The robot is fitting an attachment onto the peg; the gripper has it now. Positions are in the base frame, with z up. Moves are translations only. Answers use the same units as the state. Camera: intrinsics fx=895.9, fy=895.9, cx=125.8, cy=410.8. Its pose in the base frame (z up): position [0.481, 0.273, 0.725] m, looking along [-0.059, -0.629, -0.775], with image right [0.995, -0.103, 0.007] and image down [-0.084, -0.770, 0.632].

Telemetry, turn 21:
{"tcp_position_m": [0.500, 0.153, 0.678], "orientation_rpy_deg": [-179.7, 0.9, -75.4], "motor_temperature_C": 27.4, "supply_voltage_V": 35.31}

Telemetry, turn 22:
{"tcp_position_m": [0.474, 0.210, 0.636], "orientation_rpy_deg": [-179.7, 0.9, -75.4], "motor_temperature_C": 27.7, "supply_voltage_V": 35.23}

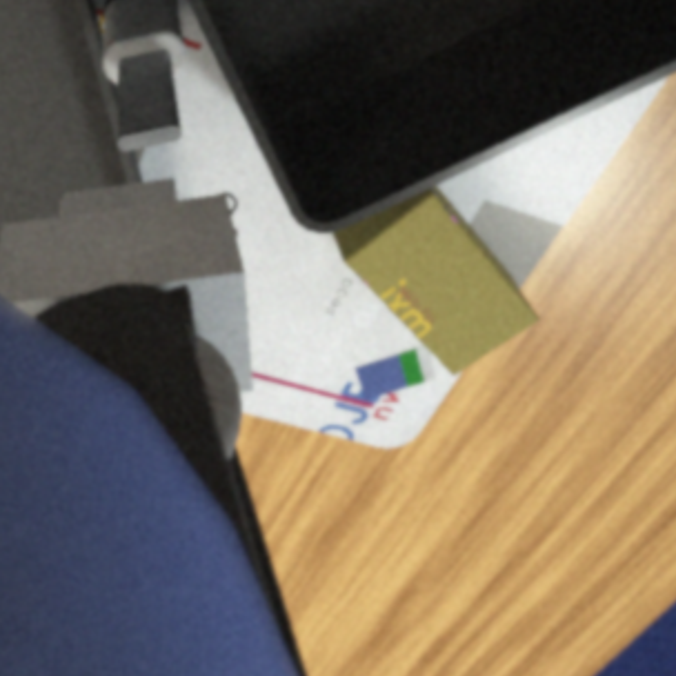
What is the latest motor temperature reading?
27.7 C
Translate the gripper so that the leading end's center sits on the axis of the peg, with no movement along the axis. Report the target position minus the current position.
[0.005, 0.001, 0.000]
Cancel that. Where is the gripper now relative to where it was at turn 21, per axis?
[-0.026, 0.057, -0.042]
